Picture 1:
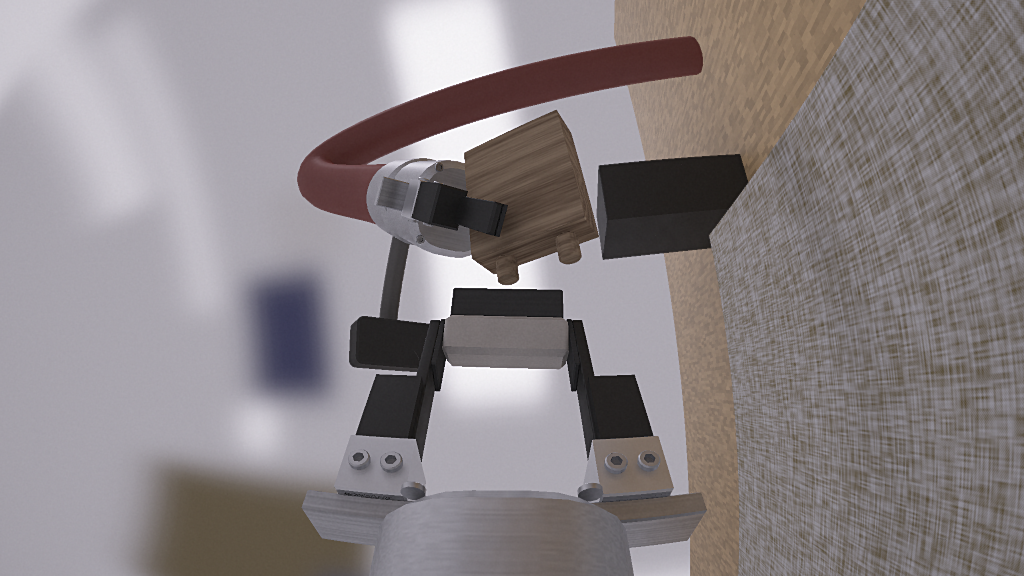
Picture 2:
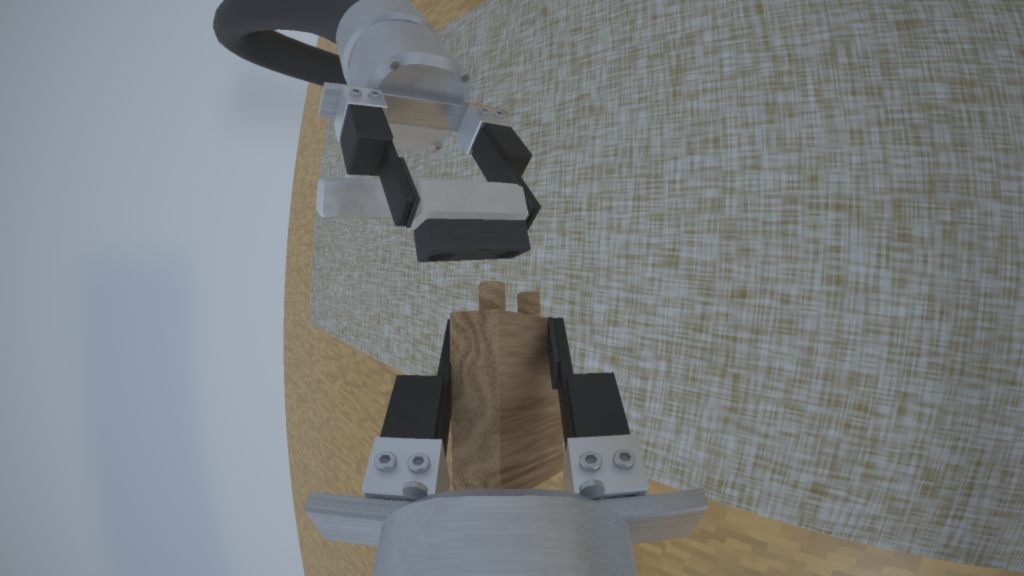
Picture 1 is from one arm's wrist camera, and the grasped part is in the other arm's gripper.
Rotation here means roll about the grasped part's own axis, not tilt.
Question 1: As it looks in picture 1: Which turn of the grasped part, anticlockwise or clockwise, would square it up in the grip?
Anticlockwise

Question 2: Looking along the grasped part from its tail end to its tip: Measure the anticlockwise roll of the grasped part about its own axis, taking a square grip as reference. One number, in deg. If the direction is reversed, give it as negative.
+29

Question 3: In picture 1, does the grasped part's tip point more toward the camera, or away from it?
Toward
